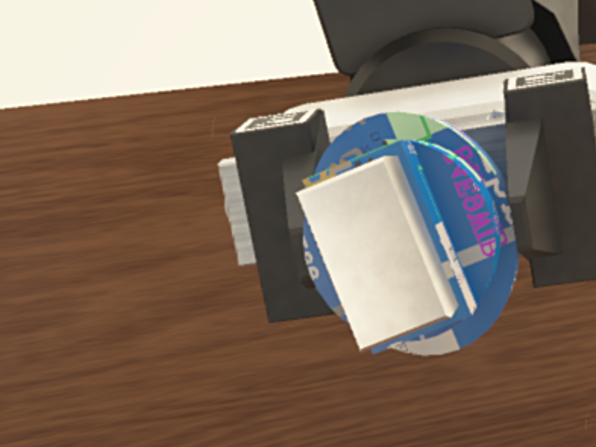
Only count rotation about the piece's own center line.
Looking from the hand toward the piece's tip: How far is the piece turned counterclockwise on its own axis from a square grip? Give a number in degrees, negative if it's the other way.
-14

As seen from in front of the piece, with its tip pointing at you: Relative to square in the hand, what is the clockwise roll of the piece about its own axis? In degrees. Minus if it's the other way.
-14

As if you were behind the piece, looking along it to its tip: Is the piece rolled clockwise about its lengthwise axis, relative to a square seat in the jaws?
yes
